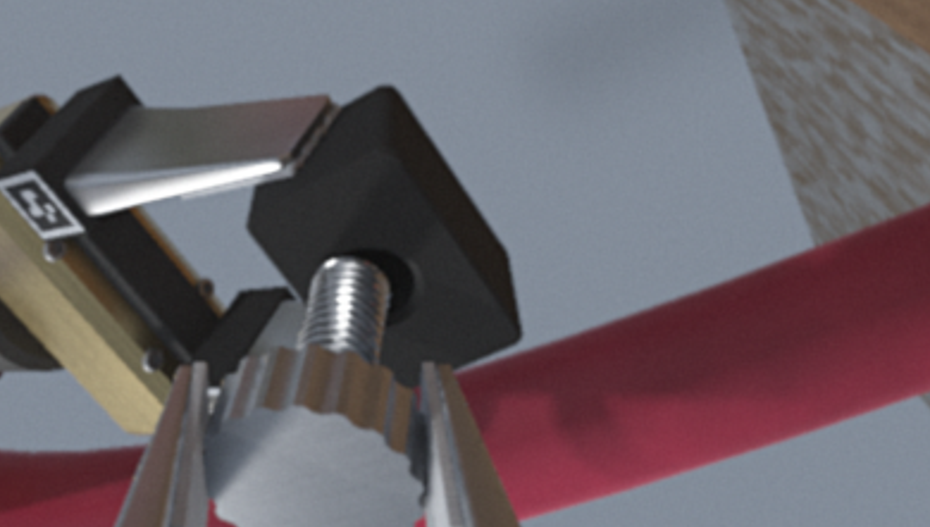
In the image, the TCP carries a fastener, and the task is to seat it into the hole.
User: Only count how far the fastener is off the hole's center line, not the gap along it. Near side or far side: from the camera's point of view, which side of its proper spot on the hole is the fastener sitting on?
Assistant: Near side
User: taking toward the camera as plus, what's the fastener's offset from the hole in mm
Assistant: +0.9 mm
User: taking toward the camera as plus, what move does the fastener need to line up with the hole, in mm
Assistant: -0.9 mm
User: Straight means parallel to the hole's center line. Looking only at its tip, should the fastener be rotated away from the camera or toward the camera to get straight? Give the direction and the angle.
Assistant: Away from the camera, 4°
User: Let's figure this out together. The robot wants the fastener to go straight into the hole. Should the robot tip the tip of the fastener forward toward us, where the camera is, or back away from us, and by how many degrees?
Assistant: Back away from us, 4 degrees.
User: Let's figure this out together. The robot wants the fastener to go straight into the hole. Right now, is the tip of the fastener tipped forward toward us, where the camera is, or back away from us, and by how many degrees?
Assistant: Forward toward us, 4 degrees.
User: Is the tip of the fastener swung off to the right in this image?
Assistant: Yes.
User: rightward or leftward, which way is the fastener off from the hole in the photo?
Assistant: leftward
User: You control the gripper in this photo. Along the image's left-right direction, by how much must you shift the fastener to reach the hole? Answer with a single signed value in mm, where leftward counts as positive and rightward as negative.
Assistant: -3.3 mm
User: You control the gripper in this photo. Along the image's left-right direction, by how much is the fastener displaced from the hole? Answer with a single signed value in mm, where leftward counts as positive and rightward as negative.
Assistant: +3.3 mm
